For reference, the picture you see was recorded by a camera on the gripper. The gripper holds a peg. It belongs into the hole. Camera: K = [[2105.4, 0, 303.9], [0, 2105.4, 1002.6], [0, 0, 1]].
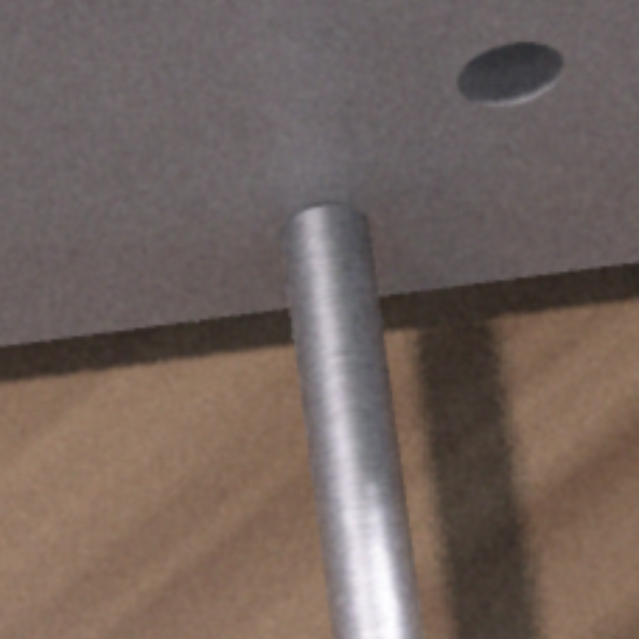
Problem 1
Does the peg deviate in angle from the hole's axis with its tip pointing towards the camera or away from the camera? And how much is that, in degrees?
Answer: 0.2° towards

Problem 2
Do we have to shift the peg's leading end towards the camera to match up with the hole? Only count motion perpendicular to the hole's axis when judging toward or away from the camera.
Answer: Yes

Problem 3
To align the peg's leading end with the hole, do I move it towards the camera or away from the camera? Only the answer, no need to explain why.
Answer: Towards

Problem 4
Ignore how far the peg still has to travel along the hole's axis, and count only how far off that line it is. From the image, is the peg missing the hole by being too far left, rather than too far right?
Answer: Yes
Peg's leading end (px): (323, 217)
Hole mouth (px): (510, 74)
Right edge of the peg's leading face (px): (354, 212)
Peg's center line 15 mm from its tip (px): (356, 470)
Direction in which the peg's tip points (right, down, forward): [-0.12, -0.98, 0.14]
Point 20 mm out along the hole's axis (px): (564, 447)
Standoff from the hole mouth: 0 mm
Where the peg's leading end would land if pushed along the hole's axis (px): (322, 214)
